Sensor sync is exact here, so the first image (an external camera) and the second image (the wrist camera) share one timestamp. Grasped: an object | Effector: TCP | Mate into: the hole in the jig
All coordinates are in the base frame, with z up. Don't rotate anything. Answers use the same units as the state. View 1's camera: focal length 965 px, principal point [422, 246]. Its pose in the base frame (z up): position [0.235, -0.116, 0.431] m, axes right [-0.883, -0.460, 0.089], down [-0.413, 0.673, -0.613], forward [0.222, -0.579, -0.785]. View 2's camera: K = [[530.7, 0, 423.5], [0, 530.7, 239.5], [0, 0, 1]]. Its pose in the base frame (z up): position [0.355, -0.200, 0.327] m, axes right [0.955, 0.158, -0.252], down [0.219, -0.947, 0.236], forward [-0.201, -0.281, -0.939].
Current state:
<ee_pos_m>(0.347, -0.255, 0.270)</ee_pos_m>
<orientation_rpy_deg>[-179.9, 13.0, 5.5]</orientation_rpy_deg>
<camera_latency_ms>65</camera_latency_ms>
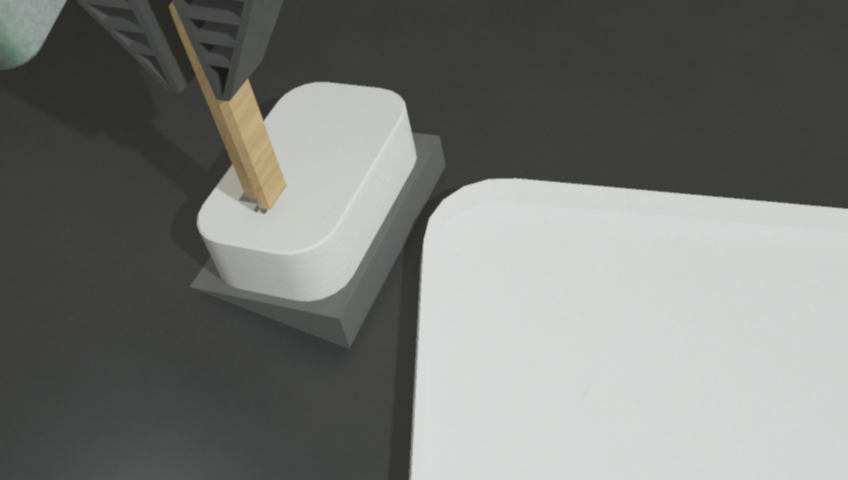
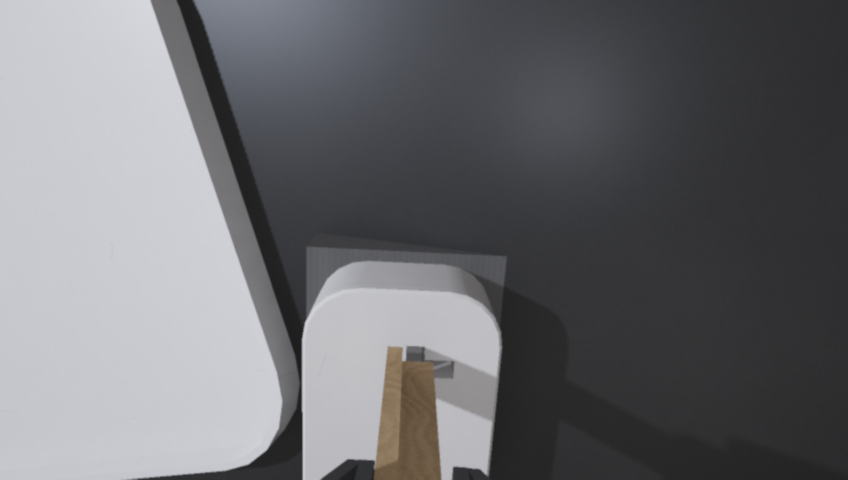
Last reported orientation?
[-179.9, 13.0, 5.5]

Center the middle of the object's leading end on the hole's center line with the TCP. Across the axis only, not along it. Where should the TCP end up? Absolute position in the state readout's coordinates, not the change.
(0.351, -0.257, 0.269)
